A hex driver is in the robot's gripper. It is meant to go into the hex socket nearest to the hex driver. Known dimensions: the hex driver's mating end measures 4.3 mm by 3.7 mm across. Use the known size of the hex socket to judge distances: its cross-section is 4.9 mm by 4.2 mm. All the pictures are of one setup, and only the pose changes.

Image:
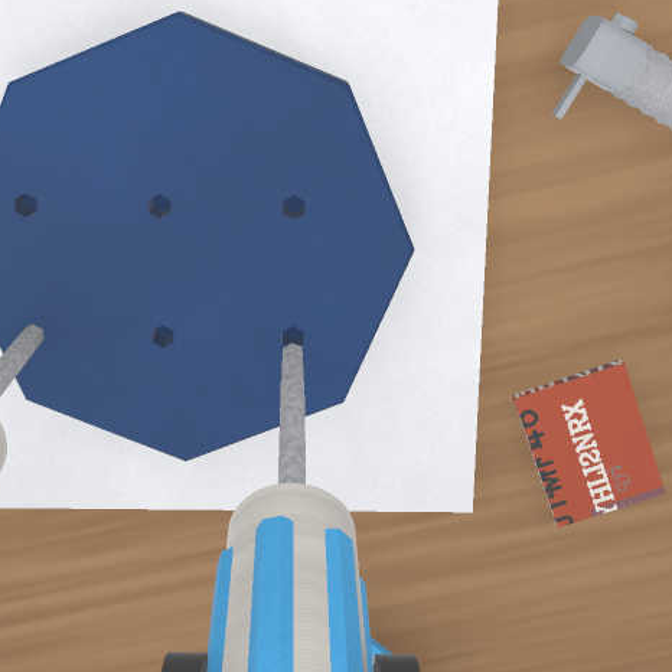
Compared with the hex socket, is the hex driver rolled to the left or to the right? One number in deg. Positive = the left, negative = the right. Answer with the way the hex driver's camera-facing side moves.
+7
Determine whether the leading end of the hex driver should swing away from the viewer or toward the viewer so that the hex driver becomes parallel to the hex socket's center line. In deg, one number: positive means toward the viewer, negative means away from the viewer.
-9
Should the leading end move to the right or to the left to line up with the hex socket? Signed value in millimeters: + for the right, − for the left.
0.0
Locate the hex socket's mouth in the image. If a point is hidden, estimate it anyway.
(293, 337)
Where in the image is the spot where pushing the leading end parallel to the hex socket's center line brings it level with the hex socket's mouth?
(292, 344)
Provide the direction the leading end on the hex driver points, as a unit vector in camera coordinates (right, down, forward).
[0.01, -0.33, 0.94]
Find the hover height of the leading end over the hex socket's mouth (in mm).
3.4

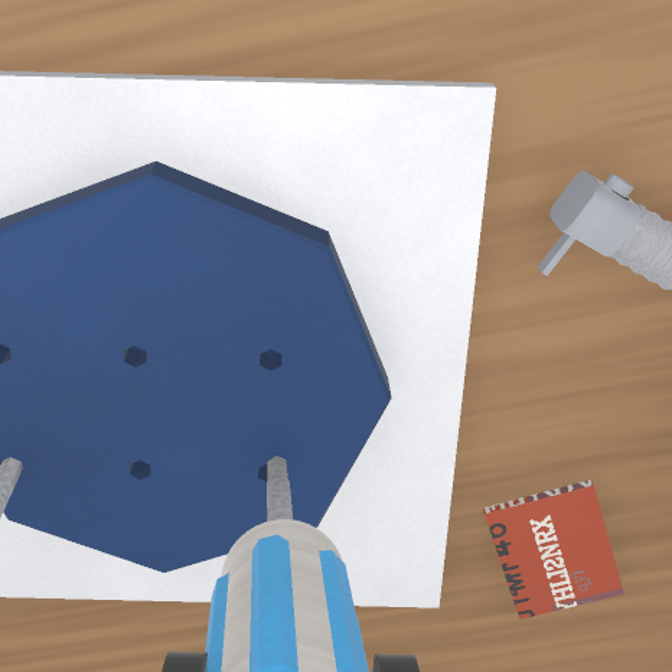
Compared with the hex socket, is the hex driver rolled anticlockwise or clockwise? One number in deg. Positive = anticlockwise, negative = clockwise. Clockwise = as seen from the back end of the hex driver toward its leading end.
+6
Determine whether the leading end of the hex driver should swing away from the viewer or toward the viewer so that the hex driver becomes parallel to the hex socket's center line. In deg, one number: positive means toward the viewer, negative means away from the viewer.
+21
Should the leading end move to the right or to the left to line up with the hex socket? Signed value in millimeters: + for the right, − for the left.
-1.6
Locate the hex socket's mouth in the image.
(268, 473)
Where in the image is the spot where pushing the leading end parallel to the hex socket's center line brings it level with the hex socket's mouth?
(277, 463)
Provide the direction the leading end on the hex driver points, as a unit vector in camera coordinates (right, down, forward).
[-0.03, 0.02, 1.00]
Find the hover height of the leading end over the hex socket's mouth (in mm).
0.8

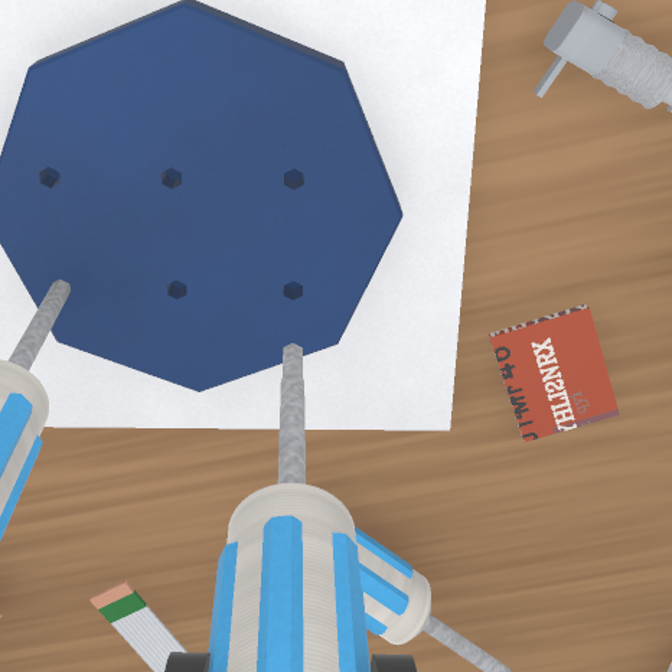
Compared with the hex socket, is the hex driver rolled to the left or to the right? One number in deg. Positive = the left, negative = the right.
0
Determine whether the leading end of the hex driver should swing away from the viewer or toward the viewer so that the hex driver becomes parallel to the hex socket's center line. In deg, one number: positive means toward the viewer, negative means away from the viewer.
0
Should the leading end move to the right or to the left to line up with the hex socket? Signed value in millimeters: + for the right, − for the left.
0.0
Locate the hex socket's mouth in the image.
(293, 290)
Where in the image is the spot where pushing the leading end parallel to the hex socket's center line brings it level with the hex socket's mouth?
(293, 290)
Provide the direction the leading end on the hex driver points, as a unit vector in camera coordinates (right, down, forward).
[0.01, -0.33, 0.94]
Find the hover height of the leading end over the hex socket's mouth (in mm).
24.0

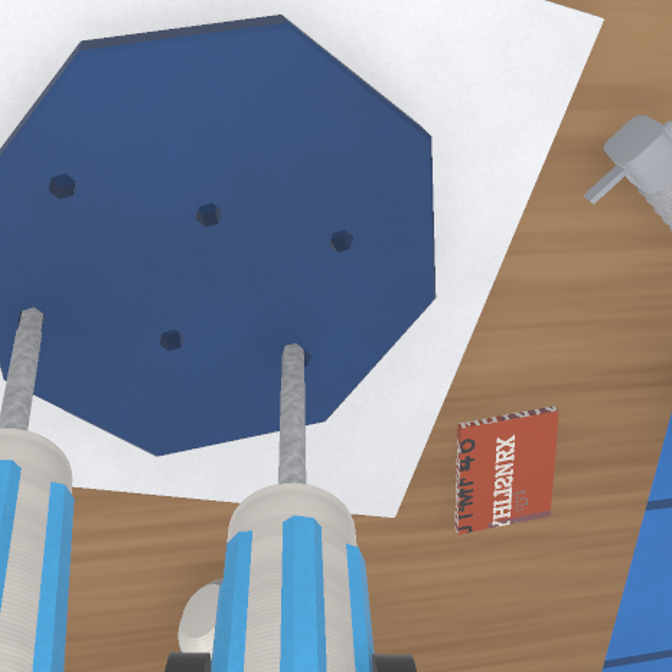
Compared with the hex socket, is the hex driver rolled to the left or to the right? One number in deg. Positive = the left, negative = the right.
0
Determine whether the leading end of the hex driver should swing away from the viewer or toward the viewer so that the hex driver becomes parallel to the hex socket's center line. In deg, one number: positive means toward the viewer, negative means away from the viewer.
+5
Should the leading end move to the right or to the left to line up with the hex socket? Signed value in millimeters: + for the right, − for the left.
+0.7
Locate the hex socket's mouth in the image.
(299, 359)
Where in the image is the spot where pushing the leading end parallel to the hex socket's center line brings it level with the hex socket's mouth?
(291, 348)
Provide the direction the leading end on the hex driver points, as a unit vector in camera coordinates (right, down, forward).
[0.01, -0.33, 0.94]
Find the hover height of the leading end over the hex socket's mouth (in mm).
1.2

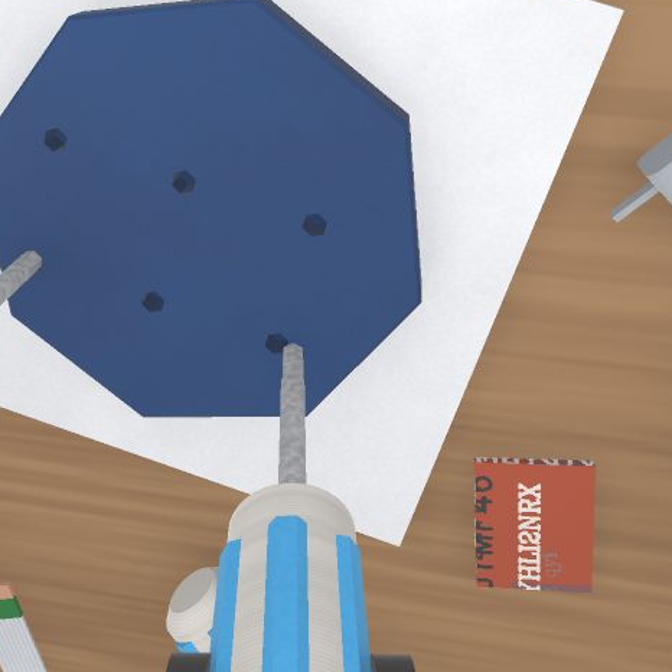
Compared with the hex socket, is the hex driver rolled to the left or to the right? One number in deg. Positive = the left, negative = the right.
+12
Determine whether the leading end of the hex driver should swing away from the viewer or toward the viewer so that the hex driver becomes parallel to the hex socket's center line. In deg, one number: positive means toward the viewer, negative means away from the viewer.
0
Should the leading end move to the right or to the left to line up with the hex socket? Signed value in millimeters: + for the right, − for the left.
-3.5
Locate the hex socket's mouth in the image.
(276, 343)
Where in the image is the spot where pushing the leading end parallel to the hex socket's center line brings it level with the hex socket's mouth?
(294, 348)
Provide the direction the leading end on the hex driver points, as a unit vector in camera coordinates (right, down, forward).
[0.01, -0.33, 0.94]
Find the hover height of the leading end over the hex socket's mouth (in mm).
1.3

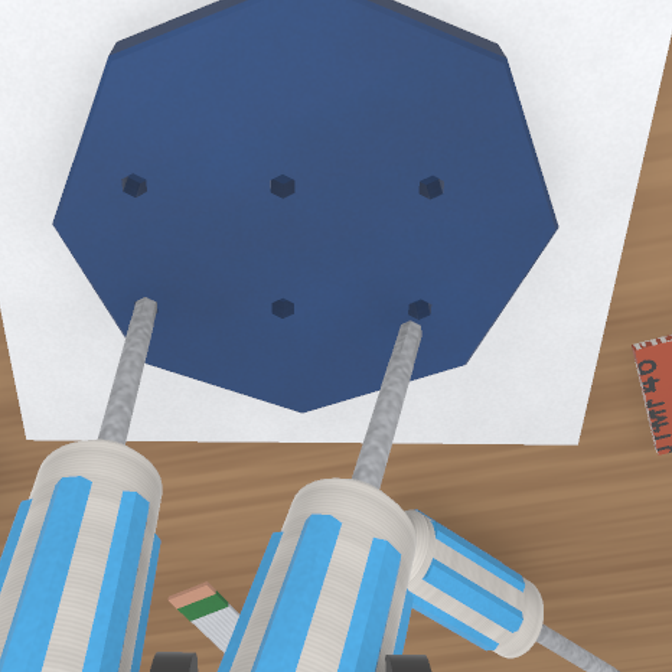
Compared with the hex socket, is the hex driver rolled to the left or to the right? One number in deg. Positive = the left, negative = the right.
+9
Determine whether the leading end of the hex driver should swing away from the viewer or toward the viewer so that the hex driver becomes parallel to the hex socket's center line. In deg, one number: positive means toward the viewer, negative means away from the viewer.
+6
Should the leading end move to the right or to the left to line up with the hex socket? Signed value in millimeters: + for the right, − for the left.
+2.2
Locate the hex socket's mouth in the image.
(419, 309)
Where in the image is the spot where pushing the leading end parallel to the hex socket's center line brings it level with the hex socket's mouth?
(410, 320)
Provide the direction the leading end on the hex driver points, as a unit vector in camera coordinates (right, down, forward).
[0.31, -0.42, 0.86]
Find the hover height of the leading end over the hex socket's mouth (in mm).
2.6

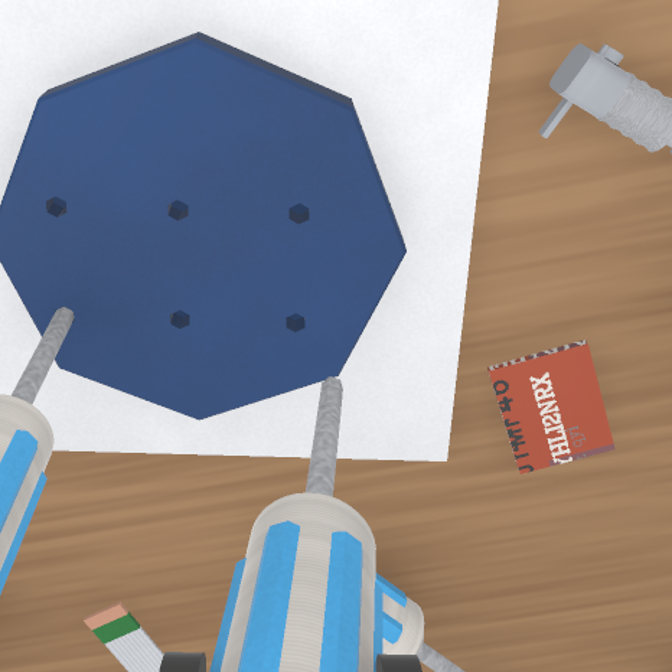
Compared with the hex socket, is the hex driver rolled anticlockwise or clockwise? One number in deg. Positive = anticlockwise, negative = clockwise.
+17
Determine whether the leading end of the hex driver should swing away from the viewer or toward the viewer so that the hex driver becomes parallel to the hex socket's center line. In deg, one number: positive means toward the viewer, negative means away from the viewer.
+6
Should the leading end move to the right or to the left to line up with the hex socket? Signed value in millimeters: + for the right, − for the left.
-7.2
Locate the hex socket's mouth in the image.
(295, 322)
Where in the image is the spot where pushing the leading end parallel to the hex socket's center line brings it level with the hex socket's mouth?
(328, 322)
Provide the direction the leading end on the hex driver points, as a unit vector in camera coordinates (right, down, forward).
[0.11, -0.23, 0.97]
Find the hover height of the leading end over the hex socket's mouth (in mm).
23.4

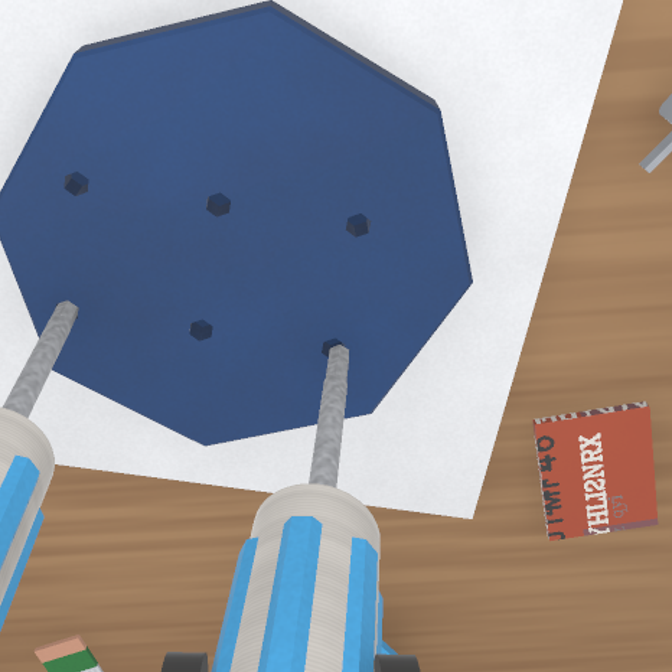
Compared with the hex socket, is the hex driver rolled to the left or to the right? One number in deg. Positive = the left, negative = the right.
+9
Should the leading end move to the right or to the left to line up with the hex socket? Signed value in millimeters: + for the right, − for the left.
-1.1
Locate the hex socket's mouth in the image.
(333, 348)
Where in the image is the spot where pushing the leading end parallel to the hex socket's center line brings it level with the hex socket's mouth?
(339, 352)
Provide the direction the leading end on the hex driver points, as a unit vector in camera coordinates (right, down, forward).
[0.13, -0.33, 0.93]
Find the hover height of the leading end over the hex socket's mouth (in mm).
0.3
